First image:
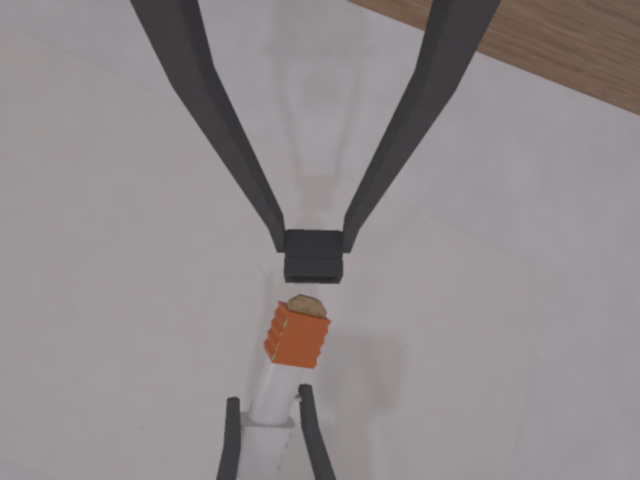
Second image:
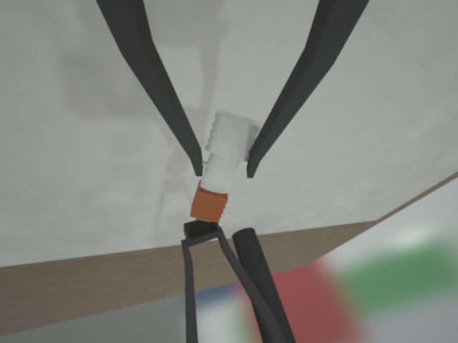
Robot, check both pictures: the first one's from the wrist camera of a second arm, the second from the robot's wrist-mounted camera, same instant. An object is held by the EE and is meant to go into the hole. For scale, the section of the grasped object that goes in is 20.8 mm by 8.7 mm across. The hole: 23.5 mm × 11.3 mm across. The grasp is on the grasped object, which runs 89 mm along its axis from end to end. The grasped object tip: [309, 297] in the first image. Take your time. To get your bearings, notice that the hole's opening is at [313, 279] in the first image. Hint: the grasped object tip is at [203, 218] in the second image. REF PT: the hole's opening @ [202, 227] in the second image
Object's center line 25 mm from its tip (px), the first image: [292, 345]
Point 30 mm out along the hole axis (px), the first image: [312, 344]
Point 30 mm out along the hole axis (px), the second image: [205, 216]
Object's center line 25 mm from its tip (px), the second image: [211, 195]
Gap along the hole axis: 8 mm
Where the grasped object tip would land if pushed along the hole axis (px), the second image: [202, 221]
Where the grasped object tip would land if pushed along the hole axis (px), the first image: [309, 282]
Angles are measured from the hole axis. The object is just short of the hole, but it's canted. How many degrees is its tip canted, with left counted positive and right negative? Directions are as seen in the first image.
-18°
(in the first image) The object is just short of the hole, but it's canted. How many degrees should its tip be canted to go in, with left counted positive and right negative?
+18°
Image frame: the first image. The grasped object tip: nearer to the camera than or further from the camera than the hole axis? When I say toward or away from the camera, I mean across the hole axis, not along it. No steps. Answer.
Further
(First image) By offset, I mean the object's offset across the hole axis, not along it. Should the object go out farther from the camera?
No
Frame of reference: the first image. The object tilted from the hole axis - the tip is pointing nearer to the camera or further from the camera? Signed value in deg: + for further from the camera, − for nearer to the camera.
-22
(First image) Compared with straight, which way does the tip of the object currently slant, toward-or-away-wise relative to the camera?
Toward the camera
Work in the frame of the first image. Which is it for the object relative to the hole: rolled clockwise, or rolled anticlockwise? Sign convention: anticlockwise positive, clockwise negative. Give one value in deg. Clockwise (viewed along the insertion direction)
-26
